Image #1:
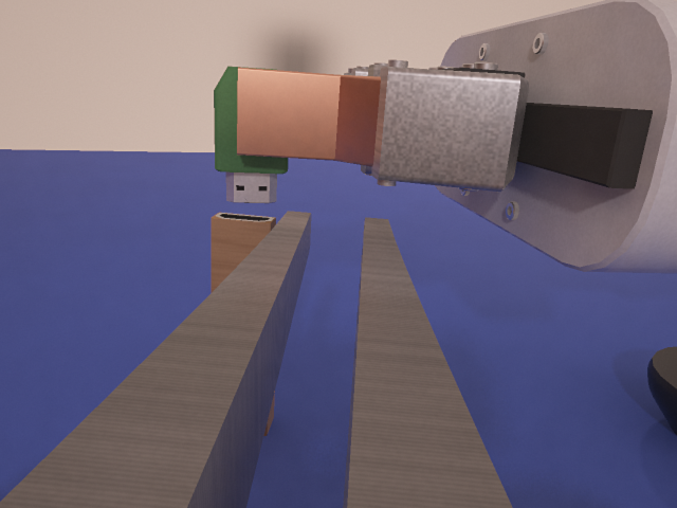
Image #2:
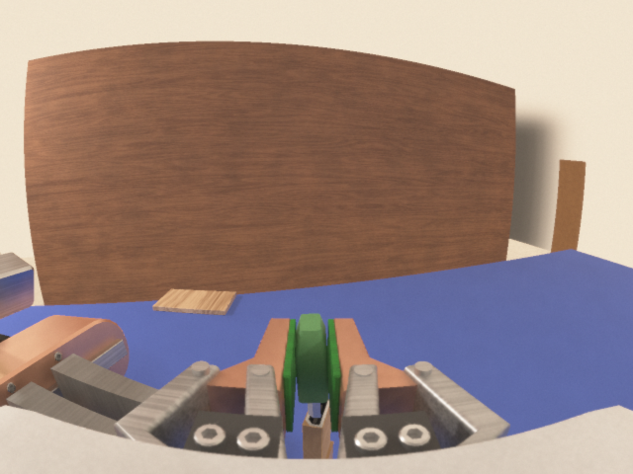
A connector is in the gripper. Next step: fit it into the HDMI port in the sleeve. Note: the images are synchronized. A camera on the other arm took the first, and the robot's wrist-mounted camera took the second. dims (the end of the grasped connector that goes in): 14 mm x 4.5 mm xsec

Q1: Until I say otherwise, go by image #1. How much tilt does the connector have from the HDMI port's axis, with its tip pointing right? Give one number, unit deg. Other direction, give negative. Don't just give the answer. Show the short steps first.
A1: Tip at x=251, y=201
30 mm back along its center line: x=252, y=90
If it were straight, that would be at x=253, y=90
The difference has a component of 1.4 px left
At about 3.83 px/mm, that's 1.4 / 3.83 = 0.4 mm
Its rear end leans asin(0.4 / 30) = 1° that way, so its tip points right
=> 1
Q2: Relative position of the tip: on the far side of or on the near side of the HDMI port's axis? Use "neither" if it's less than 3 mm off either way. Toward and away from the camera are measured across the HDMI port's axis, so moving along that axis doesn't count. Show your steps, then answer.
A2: Image #1: tip at x=251, y=201, HDMI port at x=244, y=217
Image #2: tip at x=314, y=405, HDMI port at x=317, y=412
Let g be the gap along the axis, d the offset away from image #1's camera, and s the offset to the right in image #1
s ≈ 2.0 mm
In image #1 it looks 4.7 mm out along the axis: 0.97 g + 0.23 d = 4.7
In image #2 it looks -1.3 mm across the axis (right is positive): 1.0 d + 0.03 s = -1.3
Solving: g = 5.2 mm, d = -1.4 mm
=> neither
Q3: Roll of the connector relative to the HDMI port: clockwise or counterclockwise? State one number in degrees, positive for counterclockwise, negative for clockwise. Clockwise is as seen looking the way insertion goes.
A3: 14
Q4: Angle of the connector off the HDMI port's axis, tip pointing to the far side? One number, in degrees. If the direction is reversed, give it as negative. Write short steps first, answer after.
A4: If it were straight, the connector would be seen about 78° from end-on
It's seen about 76° from end-on
Its rear end leans 78 - 76 = 2° to the near side, so its tip points to the far side
=> 2
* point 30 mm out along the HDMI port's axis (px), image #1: x=245, y=109
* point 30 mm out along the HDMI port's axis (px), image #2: x=318, y=347
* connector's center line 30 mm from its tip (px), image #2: x=311, y=337
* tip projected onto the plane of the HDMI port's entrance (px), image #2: x=314, y=415
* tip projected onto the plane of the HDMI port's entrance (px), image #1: x=251, y=219
